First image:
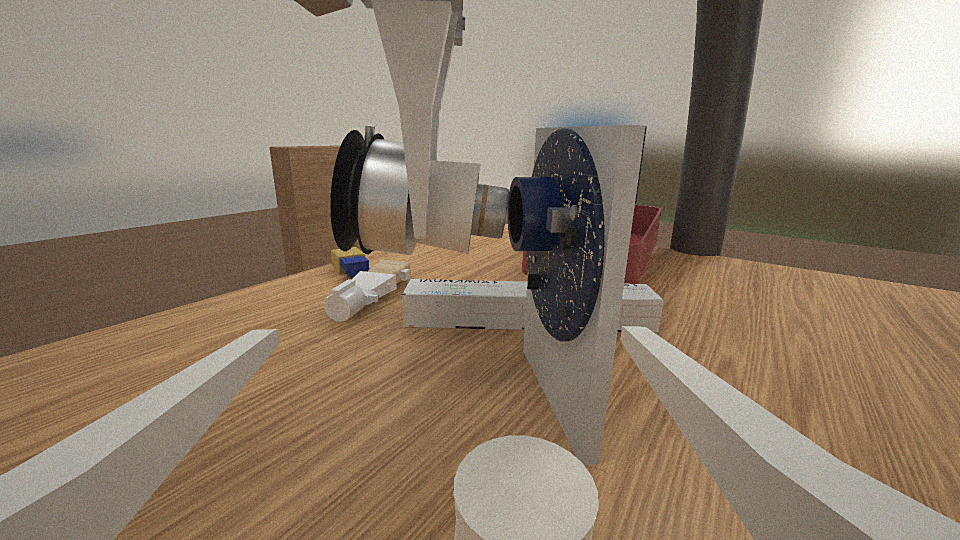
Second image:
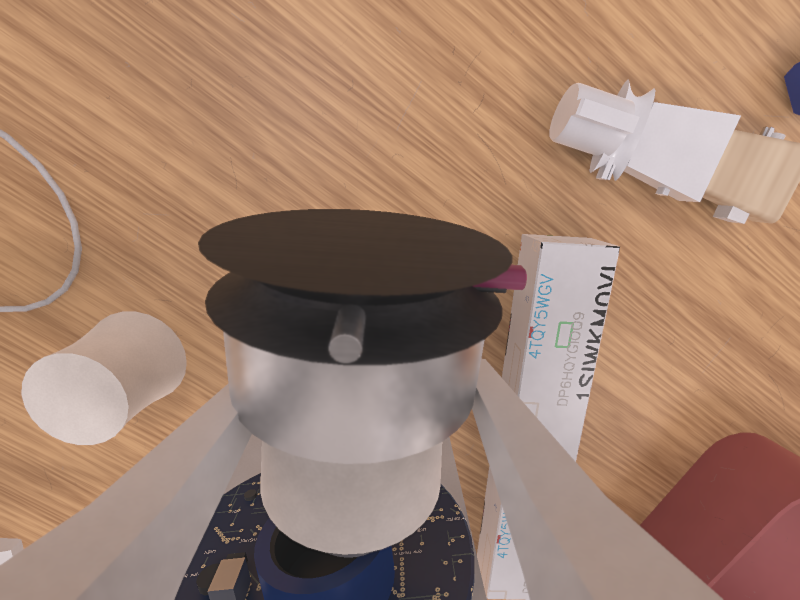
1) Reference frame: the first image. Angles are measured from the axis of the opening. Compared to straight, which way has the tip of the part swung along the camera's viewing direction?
Toward the camera
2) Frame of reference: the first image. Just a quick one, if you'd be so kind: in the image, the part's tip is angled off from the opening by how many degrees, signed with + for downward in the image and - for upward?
+8.6°
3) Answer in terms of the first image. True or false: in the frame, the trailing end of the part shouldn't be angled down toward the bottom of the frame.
False
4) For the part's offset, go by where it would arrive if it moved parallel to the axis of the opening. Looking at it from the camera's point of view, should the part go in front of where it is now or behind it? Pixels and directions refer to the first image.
front
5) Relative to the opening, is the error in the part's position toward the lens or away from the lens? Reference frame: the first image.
Away from the lens
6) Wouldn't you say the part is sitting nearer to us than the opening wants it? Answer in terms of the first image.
No
